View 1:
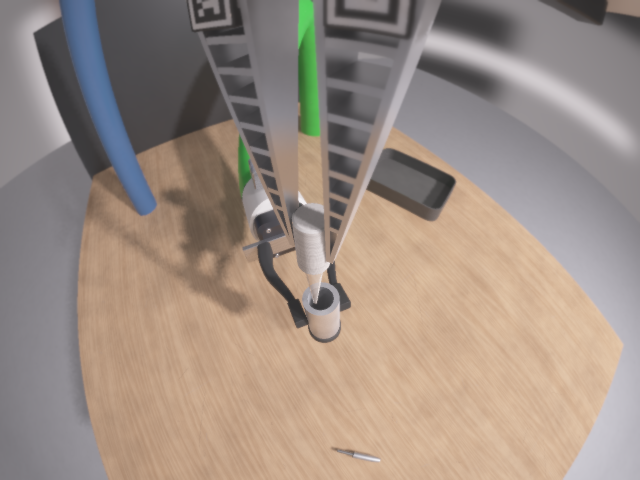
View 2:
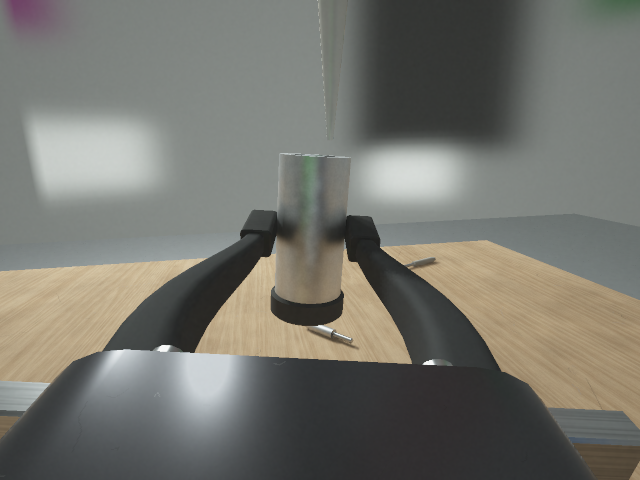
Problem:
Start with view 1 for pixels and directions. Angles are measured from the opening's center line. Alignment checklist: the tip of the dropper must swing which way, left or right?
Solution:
right

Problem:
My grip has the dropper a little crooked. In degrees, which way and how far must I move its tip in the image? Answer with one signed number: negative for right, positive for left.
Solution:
-3.2°

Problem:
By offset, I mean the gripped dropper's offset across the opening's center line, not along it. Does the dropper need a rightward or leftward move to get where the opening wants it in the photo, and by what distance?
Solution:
Rightward, 4.2 mm

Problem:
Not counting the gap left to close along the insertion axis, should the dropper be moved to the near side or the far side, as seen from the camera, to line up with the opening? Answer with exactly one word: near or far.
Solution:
far

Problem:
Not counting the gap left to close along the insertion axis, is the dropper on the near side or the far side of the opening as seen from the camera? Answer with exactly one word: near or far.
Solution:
near

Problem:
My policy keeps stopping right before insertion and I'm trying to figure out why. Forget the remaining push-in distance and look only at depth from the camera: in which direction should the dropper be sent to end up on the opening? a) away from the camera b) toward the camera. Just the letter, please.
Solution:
a

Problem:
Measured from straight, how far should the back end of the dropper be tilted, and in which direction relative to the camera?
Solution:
2.5°, away from the camera
